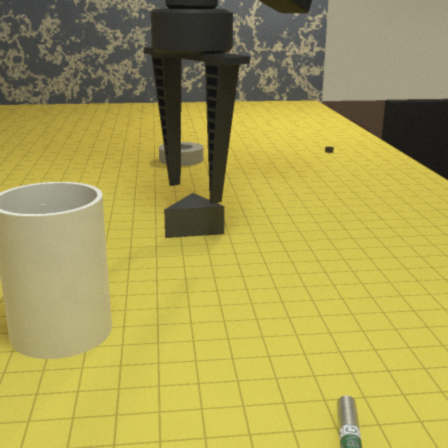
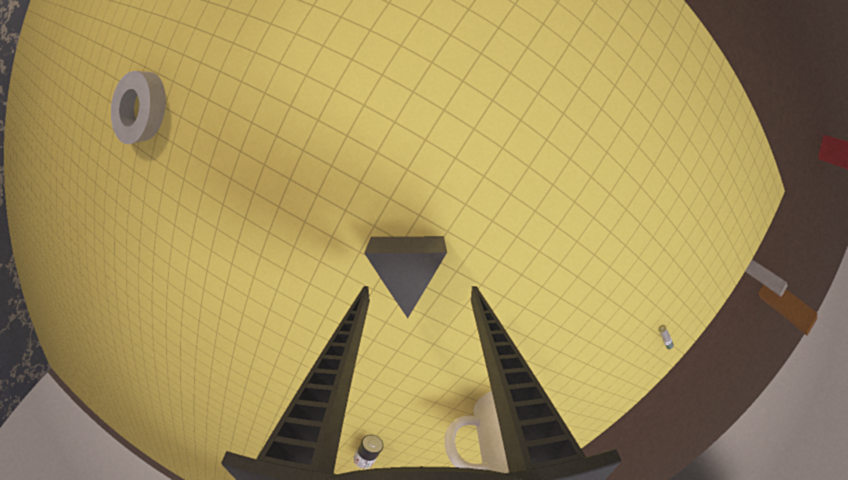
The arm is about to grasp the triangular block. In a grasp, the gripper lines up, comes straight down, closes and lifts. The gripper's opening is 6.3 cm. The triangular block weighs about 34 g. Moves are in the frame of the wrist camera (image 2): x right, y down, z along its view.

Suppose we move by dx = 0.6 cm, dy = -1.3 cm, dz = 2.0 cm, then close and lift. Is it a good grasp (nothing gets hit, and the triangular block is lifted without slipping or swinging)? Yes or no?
No

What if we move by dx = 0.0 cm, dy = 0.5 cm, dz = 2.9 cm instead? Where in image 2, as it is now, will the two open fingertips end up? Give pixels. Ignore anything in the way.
(376, 293) and (464, 293)

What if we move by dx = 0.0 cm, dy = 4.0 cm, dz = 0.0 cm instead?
(371, 353) and (469, 353)
